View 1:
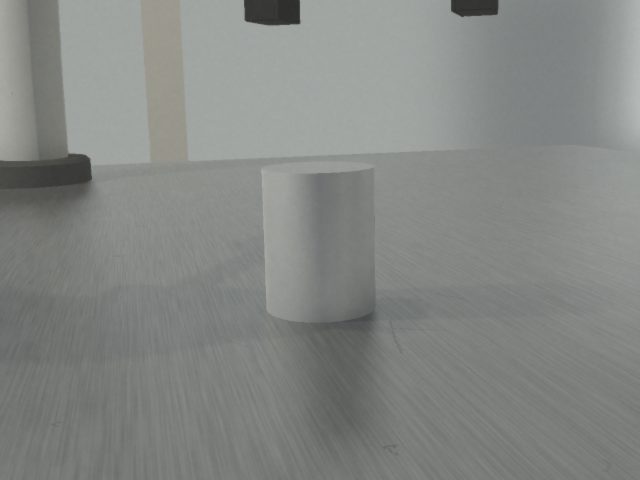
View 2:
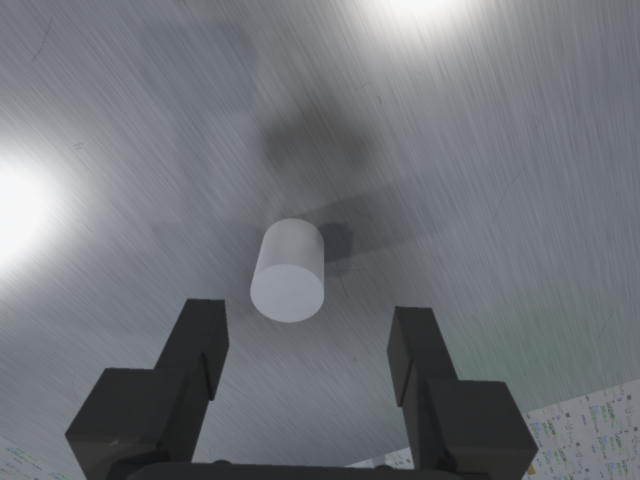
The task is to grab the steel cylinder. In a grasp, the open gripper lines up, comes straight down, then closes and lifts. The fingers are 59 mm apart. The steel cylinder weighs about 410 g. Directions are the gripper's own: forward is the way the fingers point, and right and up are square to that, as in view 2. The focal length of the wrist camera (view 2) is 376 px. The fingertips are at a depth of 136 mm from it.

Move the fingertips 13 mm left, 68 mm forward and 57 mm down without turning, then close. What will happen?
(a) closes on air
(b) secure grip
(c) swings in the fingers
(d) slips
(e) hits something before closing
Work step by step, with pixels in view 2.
Open fingertips: (237, 313) and (336, 317)
Their height above the table: 29 mm
Way in: clear.
Between the pads: nothing. They close 2 mm to the side of it.
Answer: a

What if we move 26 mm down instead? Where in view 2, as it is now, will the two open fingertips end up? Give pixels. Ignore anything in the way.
(232, 371) and (381, 377)

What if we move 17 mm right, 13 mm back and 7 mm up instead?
(270, 338) and (452, 345)

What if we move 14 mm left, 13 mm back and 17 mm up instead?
(169, 310) and (360, 318)

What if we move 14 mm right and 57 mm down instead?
(268, 420) and (403, 425)

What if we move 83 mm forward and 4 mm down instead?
(260, 224) and (366, 228)

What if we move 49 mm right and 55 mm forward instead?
(351, 248) and (471, 253)

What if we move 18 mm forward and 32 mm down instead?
(241, 348) and (374, 353)

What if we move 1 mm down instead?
(227, 324) and (390, 330)
